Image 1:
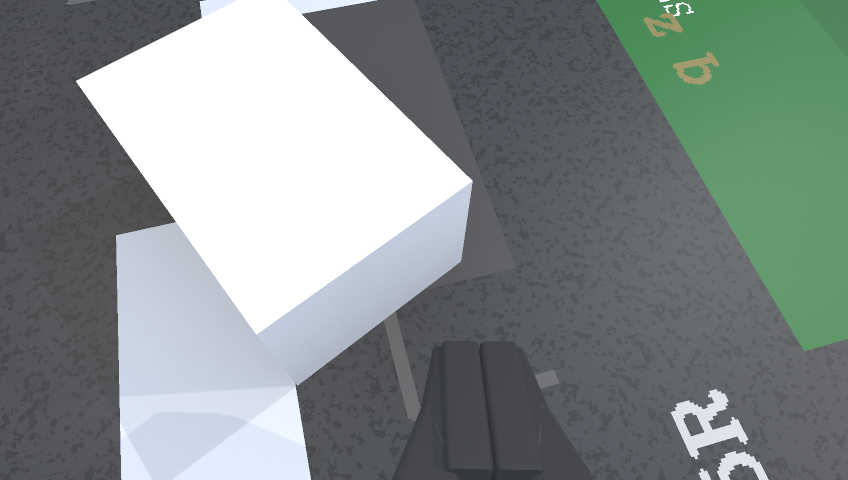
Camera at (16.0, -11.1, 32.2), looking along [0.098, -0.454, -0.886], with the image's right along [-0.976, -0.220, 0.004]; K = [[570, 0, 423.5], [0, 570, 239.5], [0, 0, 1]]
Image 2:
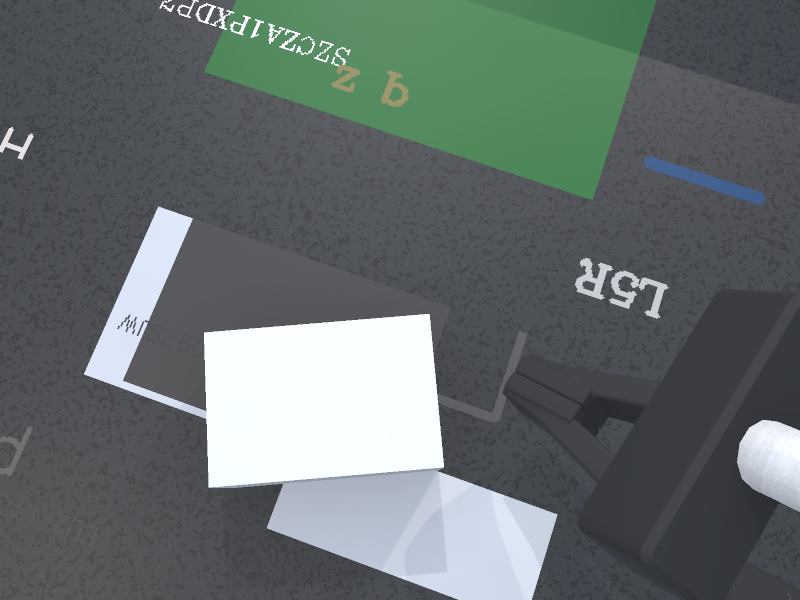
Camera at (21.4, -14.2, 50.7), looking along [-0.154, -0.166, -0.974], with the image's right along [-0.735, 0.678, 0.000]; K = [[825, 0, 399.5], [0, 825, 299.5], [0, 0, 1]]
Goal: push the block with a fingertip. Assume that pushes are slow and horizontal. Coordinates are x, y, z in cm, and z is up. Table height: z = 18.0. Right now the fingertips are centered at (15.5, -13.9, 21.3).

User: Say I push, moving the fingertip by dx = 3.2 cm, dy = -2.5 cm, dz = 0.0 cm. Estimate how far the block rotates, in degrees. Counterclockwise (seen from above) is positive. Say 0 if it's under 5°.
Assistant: 0
